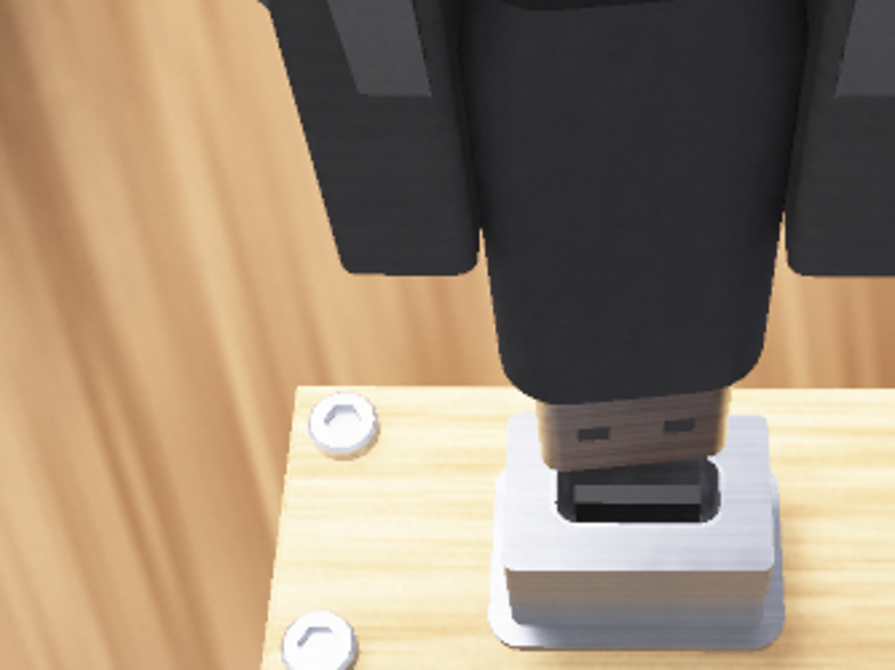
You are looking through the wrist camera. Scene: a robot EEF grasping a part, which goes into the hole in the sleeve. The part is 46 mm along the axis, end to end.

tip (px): [631, 430]
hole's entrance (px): [637, 489]
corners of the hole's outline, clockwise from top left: [556, 456], [719, 457], [721, 524], [554, 523]
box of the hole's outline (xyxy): [554, 456, 721, 524]
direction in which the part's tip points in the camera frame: [0.01, 0.47, 0.88]
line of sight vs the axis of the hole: 27°
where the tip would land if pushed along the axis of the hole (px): [631, 540]
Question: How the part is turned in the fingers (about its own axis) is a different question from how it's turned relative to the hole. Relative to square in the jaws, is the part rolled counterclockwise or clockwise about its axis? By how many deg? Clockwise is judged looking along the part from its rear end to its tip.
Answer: 7° counterclockwise
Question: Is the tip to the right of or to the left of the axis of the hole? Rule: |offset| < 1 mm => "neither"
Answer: neither
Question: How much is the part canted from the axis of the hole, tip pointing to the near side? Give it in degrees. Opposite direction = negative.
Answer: 0
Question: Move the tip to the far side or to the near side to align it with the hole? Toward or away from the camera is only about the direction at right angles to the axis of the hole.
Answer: far side
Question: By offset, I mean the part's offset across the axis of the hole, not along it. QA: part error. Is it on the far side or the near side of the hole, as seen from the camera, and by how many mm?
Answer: Near side, 5 mm
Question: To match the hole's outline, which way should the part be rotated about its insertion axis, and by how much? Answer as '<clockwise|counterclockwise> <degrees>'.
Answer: clockwise 7
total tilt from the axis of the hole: 0°
